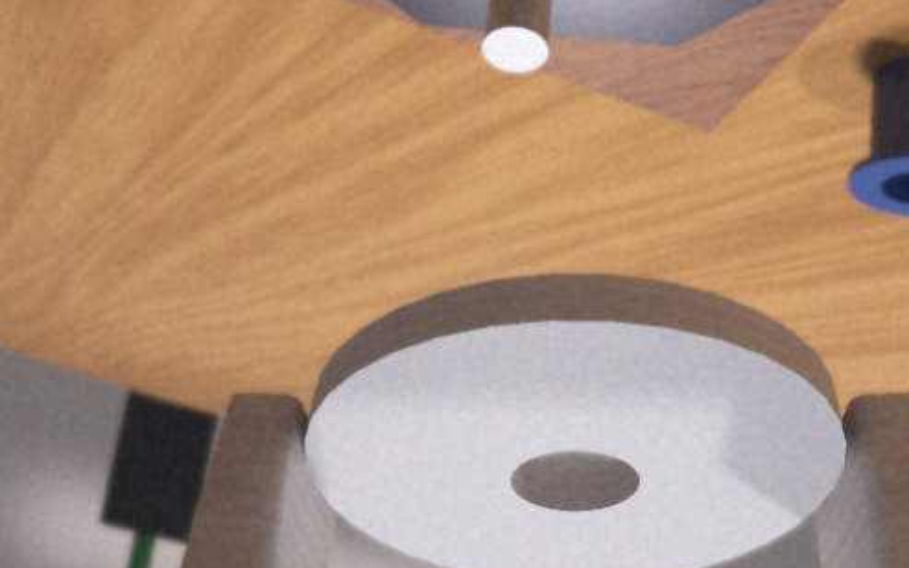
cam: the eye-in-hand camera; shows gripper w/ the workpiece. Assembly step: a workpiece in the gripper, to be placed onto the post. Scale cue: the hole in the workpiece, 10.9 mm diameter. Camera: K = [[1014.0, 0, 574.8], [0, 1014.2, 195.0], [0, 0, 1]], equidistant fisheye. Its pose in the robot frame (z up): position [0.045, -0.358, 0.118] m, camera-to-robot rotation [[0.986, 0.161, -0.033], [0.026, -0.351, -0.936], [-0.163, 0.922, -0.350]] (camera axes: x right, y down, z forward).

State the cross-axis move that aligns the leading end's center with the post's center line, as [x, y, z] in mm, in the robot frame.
[-8.5, 1.8, 0.5]
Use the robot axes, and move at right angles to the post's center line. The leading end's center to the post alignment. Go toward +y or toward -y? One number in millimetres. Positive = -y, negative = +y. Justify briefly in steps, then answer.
Move to the right ≈ -8.5 mm, along [0.99, -0.03, -0.10]
Move away from the viewer ≈ -1.6 mm, along [0.00, -0.97, 0.24]
y: -8.5 × -0.03 + -1.6 × -0.97 = 1.8 mm
Answer: -1.8
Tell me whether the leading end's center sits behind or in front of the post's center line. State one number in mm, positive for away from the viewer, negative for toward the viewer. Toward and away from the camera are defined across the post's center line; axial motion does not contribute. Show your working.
Leading end at [575, 438], post at [515, 50]
Gap along the axis ≈ 42.4 mm
Pushed straight on, it lands at [593, 65]
Its miss has a component of 9.6 px away from the viewer
Scale that way ≈ 6.19 px/mm
Offset = 9.6 / 6.19 = 1.6 mm
Answer: 1.6
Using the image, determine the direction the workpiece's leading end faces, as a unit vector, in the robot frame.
[-0.14, -0.40, -0.90]
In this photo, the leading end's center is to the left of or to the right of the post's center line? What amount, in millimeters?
8.5 mm right
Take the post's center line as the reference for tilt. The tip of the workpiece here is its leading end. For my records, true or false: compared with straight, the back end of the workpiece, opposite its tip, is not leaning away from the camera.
True
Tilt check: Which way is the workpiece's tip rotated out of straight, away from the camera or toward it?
The tip is rotated 10° away from the camera.
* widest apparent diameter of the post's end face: 65 px
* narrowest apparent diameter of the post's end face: 43 px
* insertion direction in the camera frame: [0.05, -0.82, 0.56]
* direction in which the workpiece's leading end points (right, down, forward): [0.00, -0.72, 0.70]
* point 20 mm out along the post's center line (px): [498, 204]
